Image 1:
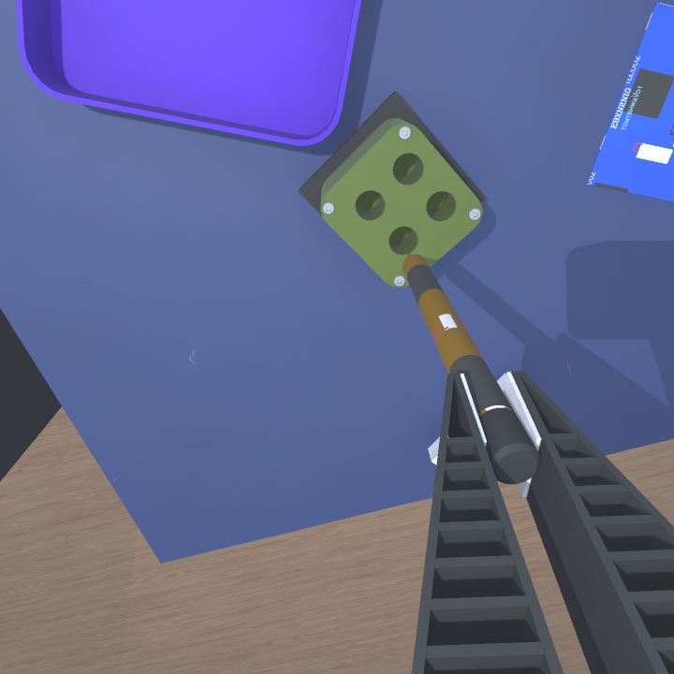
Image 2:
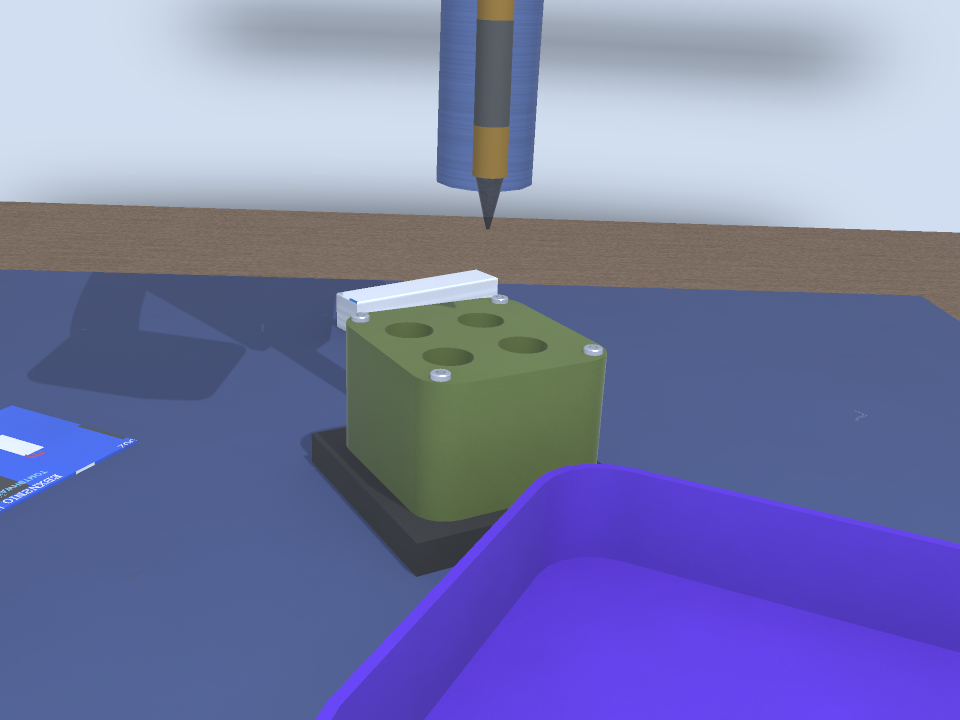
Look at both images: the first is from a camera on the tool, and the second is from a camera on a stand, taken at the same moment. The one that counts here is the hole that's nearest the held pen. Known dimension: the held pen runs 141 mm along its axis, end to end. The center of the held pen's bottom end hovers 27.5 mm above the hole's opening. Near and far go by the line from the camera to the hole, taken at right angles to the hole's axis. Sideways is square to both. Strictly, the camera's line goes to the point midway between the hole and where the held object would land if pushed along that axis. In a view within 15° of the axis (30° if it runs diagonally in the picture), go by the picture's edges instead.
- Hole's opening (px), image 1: (403, 240)
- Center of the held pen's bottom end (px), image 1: (408, 255)
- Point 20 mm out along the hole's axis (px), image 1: (409, 252)
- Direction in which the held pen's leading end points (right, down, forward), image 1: [-0.02, -0.42, 0.91]
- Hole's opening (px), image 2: (480, 320)
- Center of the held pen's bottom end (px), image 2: (487, 229)
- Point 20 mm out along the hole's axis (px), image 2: (483, 253)
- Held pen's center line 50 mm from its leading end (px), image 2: (494, 42)
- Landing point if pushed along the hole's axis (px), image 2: (483, 321)
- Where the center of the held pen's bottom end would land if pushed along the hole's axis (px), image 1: (401, 238)
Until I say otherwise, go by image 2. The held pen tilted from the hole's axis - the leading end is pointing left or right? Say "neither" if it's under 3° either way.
neither
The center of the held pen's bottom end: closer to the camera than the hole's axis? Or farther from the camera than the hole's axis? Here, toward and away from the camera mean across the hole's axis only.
Closer
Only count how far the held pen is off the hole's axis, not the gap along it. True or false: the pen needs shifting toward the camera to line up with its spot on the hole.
False
